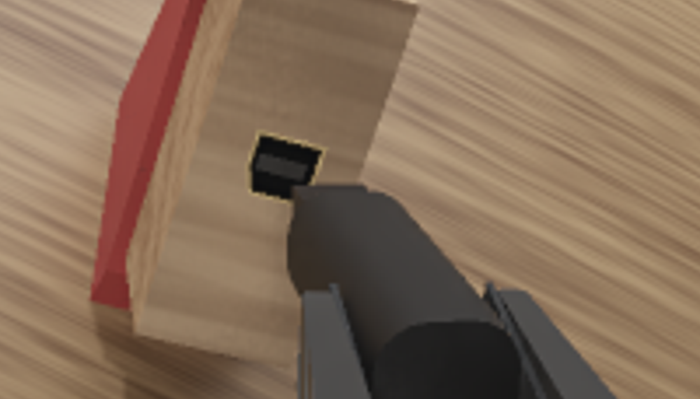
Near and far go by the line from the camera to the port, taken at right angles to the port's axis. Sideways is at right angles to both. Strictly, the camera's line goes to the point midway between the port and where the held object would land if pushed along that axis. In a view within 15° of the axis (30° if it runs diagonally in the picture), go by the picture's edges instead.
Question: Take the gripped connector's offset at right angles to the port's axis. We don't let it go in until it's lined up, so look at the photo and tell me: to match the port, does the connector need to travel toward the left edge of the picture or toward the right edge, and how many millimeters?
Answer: Toward the left edge, 2.8 mm

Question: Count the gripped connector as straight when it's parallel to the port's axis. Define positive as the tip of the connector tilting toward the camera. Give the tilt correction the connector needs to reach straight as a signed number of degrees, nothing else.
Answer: 6

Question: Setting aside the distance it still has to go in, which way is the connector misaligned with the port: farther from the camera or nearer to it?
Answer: Nearer

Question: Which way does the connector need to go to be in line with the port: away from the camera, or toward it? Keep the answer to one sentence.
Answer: It needs to go away from the camera.

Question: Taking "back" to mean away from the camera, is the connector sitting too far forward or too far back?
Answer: too far forward

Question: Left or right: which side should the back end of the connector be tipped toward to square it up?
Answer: Left

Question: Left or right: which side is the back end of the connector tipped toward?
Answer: Right

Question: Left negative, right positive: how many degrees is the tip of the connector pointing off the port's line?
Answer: -4°

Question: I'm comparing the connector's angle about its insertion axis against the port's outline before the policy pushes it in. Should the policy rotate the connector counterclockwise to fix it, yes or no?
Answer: No.

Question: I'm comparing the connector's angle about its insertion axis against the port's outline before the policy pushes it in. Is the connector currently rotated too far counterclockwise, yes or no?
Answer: Yes.

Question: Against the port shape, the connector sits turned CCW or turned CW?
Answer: CCW
